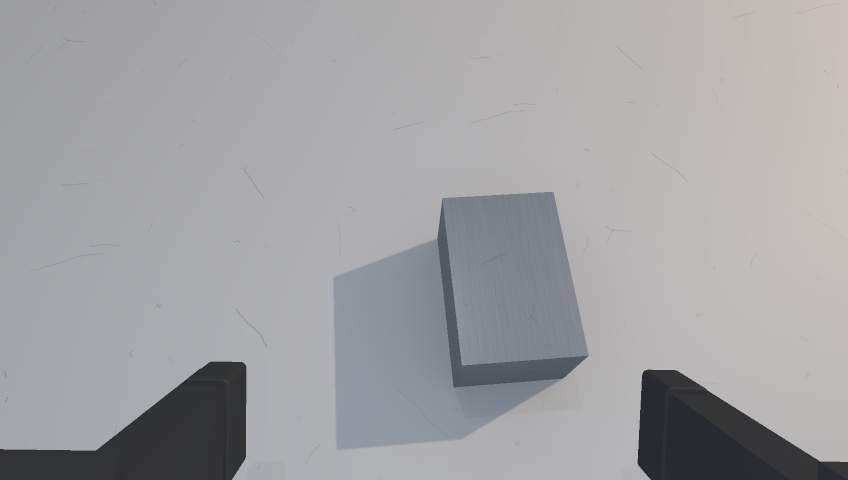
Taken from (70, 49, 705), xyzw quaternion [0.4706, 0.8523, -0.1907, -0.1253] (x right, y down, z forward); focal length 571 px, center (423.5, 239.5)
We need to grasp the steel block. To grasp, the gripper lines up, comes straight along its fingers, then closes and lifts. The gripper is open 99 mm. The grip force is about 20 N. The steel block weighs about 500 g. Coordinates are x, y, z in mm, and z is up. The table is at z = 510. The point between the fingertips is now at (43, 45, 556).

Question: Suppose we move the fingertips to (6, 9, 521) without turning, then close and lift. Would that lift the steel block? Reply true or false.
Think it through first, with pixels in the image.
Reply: Open fingertips: (260, 275) and (546, 281)
Their height above the table: 11 mm
Way in: a finger hits the steel block at (584, 335).
Answer: false

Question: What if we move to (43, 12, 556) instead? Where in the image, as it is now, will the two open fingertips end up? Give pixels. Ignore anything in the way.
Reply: (145, 341) and (522, 349)

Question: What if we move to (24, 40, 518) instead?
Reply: (300, 370) and (602, 376)

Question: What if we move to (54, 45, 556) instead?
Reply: (217, 451) and (622, 457)

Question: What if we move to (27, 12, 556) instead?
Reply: (192, 293) and (552, 301)

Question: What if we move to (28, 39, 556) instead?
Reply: (267, 348) and (640, 355)
